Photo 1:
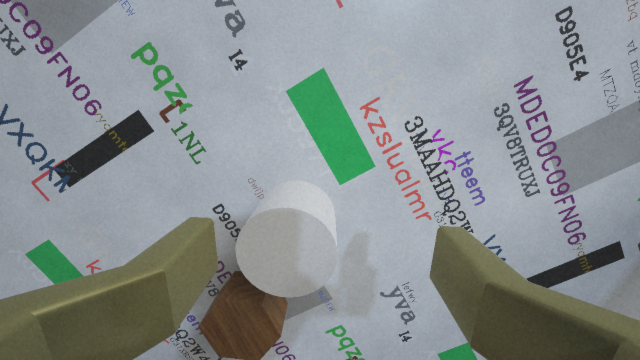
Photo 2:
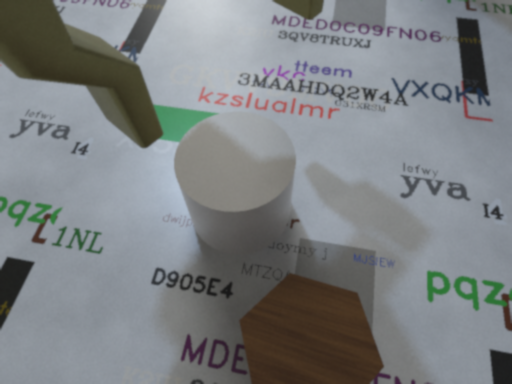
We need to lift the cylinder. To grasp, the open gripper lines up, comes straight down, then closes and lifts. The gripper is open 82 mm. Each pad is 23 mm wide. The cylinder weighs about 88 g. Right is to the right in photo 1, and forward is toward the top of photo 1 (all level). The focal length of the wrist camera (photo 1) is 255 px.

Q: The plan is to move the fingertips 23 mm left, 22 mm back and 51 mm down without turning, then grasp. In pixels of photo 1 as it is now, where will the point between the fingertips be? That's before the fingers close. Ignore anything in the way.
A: (286, 234)

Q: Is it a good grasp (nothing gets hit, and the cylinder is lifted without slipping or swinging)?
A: Yes.

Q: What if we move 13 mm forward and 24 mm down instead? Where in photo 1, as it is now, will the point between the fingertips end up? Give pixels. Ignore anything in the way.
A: (324, 196)

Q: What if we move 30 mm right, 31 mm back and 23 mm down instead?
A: (384, 280)

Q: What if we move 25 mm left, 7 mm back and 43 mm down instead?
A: (279, 217)

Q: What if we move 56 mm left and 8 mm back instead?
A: (181, 265)

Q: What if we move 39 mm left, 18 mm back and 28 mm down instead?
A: (247, 250)

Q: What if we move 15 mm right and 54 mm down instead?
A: (351, 199)

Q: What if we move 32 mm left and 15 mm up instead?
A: (223, 273)
